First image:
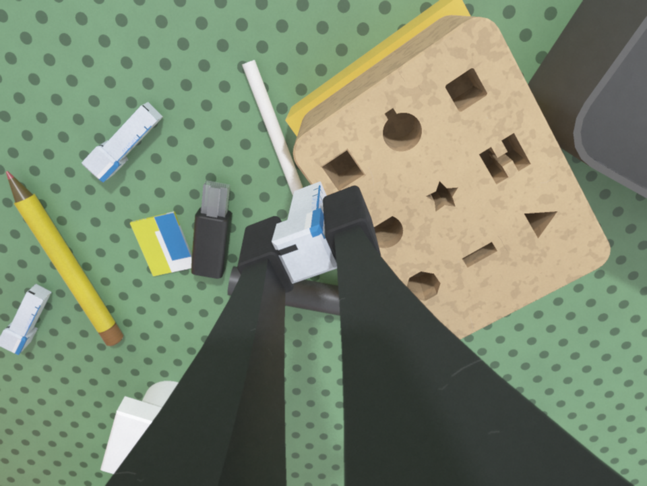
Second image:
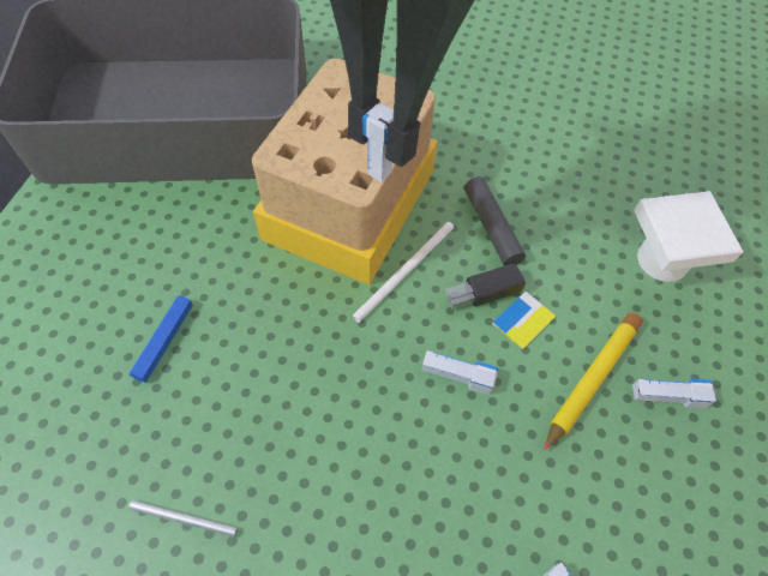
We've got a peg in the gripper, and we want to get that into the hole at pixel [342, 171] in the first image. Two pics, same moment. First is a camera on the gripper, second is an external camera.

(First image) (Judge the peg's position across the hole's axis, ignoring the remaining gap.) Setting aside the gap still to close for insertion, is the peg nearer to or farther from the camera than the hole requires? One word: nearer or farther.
farther
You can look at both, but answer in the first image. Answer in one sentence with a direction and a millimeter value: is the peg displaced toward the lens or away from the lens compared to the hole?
It is displaced 6.0 mm away from the lens.
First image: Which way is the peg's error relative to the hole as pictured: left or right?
Left
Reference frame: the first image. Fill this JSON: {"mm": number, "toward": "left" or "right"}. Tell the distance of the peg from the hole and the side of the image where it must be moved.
{"mm": 9.4, "toward": "right"}
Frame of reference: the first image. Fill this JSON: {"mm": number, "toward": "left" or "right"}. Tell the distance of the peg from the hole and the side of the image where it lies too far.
{"mm": 9.4, "toward": "left"}
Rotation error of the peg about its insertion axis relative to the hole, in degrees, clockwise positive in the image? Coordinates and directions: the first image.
+13
